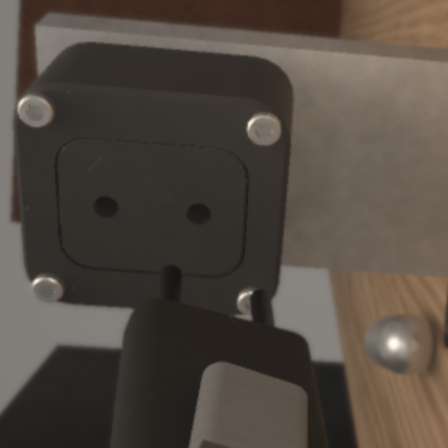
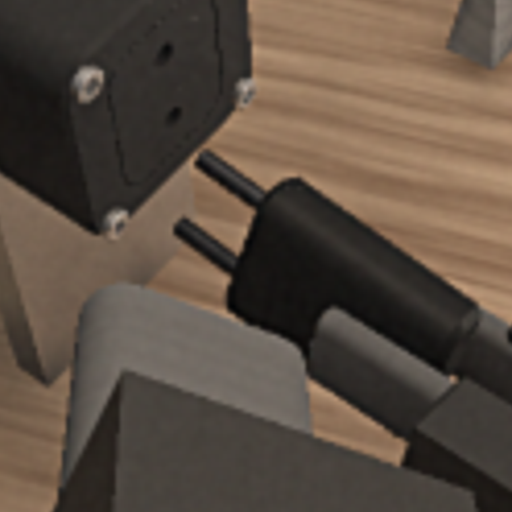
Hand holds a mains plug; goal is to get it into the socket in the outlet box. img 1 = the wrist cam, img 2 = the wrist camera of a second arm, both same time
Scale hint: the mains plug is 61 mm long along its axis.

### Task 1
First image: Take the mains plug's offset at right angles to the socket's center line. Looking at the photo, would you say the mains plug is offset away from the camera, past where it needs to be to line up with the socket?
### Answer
Yes

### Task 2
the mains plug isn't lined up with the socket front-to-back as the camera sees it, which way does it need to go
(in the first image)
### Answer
forward, toward the camera

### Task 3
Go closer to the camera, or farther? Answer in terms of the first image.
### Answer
Closer.

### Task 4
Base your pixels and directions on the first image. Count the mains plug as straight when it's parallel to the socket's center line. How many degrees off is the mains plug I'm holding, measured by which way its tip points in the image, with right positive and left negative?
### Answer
-7.6°

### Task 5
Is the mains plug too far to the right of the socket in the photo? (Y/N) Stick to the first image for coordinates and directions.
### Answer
Y

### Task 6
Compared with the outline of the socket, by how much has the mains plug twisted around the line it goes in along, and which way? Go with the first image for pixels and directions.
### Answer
Clockwise, 18.4°.

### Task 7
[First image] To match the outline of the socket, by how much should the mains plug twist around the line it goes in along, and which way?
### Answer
Anticlockwise, 18.4°.

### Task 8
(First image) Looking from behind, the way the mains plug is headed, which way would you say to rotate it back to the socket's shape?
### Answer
Counterclockwise.
